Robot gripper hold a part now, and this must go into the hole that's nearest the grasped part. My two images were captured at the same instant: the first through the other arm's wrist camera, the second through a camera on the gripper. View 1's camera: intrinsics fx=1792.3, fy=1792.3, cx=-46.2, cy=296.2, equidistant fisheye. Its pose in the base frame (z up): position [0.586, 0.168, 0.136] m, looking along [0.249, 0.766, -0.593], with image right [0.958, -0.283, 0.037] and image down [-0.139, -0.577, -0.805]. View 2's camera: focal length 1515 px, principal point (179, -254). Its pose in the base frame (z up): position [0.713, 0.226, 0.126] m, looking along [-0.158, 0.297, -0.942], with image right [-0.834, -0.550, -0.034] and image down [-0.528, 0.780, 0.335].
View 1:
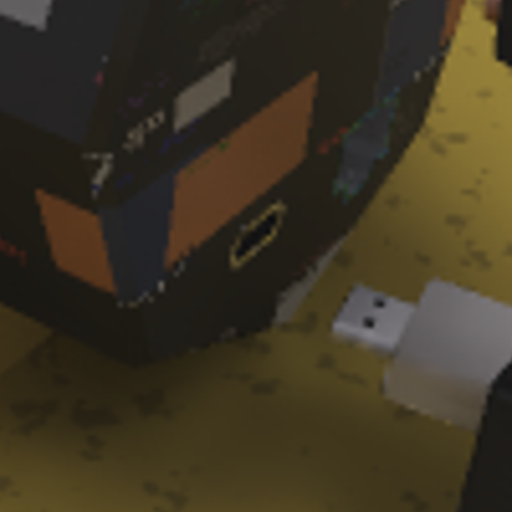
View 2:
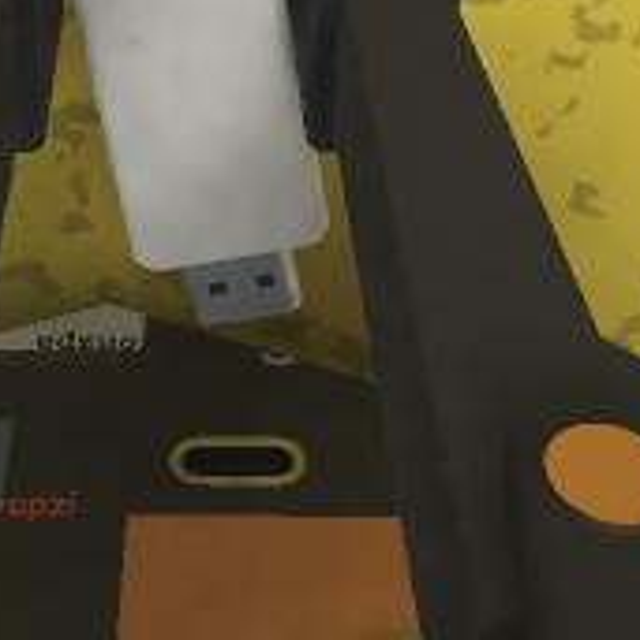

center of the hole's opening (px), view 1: (257, 234)
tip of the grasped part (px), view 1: (341, 310)
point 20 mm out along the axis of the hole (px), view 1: (429, 312)
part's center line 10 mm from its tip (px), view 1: (433, 346)
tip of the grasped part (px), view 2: (248, 310)
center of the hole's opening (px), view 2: (237, 461)
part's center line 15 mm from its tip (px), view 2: (211, 141)
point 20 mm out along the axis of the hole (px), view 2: (233, 245)
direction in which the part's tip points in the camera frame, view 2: [0.19, 0.94, 0.28]
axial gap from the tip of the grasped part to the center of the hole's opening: 11 mm
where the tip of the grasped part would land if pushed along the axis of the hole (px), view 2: (250, 426)
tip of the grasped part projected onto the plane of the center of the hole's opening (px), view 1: (247, 267)
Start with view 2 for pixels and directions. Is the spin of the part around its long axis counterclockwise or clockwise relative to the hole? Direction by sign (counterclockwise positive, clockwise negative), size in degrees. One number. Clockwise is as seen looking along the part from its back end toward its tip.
2
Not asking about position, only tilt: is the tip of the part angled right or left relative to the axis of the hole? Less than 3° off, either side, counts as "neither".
right
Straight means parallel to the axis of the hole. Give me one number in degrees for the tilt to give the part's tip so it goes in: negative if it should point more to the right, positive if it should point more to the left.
+10°
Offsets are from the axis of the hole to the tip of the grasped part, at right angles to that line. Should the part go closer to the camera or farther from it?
Closer
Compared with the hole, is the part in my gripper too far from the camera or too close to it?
It's too far from the camera.
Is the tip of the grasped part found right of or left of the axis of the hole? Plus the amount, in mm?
1 mm right
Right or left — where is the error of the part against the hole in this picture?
Right
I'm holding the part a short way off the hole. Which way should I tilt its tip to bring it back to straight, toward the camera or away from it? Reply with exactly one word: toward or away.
away
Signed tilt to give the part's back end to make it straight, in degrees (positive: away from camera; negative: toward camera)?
-3°
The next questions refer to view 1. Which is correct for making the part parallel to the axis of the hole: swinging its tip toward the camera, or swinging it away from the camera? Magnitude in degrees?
9° away
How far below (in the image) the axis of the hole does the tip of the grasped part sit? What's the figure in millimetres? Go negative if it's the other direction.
3
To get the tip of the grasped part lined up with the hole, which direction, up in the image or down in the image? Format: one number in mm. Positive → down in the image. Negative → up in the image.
-3
